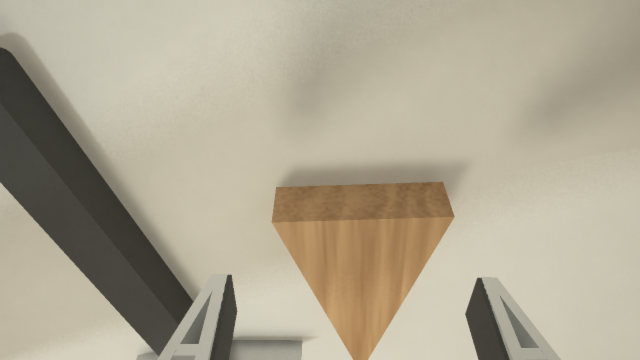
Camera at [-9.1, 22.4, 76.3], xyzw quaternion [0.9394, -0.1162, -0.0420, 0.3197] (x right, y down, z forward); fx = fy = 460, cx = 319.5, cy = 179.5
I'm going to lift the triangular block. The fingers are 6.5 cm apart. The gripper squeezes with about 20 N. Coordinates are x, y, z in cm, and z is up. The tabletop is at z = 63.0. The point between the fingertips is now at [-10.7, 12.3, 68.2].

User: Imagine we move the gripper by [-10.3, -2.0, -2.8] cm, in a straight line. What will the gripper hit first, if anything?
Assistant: Nothing

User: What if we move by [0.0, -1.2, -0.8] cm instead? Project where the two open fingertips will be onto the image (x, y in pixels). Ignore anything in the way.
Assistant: [253, 297] and [466, 300]

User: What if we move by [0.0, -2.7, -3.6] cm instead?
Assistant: [274, 260] and [448, 262]
